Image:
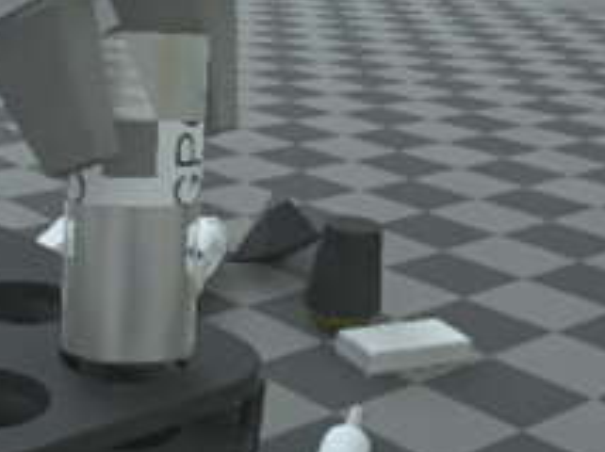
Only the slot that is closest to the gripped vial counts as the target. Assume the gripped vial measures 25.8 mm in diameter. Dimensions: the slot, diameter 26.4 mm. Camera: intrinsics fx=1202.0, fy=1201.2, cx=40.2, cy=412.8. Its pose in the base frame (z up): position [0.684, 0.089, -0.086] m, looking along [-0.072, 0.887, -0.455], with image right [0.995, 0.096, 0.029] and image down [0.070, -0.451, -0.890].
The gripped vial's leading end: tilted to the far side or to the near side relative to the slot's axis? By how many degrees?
Near side, 12°
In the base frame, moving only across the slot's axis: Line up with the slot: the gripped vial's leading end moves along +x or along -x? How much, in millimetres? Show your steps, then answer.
Move right ≈ -0.7 mm, along [1.00, 0.01, 0.00]
Move to the far side ≈ 5.9 mm, along [-0.01, 1.00, 0.00]
x: -0.7 × 1.0 + 5.9 × -0.01 = -0.8 mm
So: -x, 0.8 mm
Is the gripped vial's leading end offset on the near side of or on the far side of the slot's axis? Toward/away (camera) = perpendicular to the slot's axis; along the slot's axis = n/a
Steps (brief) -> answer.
Leading end at (126, 352), slot at (123, 355)
Gap along the axis ≈ 3.3 mm
Pushed straight in, it lands at (125, 367)
Its miss has a component of 12.1 px to the near side
Scale that way ≈ 2.06 px/mm
Offset = 12.1 / 2.06 = 5.9 mm
So: Near side
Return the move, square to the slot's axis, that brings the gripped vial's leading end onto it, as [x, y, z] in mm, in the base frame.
[-0.8, 5.9, 0.0]
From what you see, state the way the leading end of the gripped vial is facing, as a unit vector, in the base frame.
[0.03, -0.21, -0.98]
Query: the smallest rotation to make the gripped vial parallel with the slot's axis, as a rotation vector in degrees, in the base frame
[12, 2, 0]
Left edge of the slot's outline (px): (58, 351)
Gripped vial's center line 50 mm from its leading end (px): (136, 90)
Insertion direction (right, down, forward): [-0.03, 0.89, 0.46]
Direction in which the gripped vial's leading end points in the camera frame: [-0.02, 0.97, 0.26]
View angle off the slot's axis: 66°
